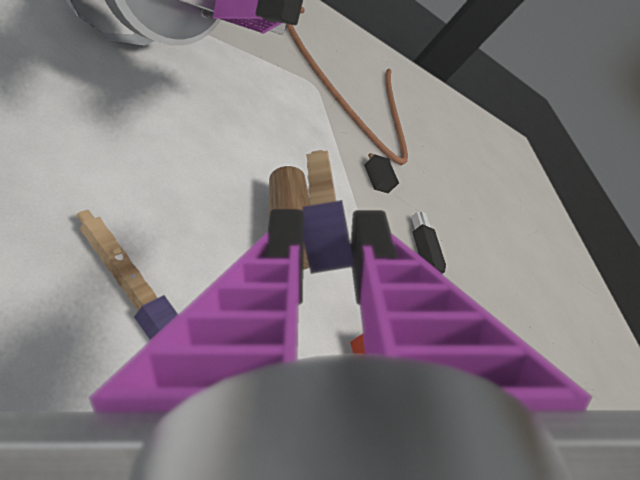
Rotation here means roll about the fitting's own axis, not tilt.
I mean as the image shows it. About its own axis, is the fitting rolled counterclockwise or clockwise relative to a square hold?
counterclockwise
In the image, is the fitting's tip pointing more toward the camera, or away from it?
away
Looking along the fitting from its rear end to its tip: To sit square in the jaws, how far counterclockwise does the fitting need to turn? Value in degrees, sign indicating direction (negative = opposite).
-11
